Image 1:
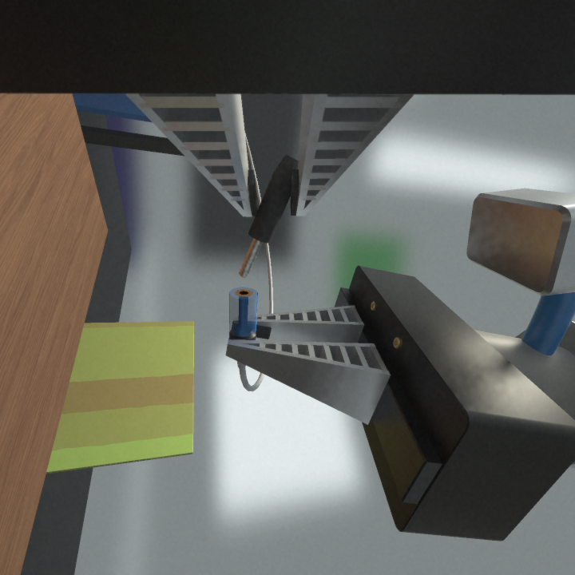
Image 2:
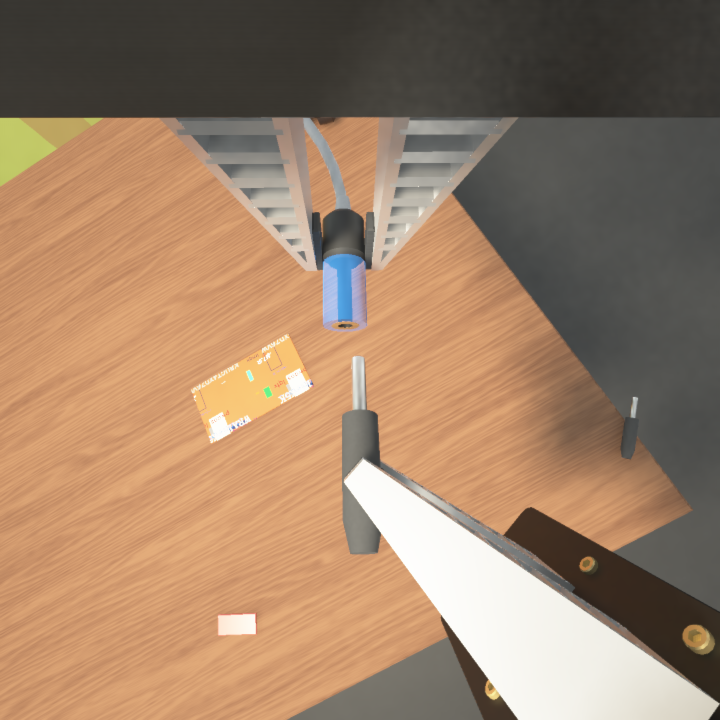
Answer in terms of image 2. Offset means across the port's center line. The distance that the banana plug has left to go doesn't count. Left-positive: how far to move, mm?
3.4 mm

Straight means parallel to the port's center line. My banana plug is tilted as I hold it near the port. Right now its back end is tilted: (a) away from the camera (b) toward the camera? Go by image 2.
b
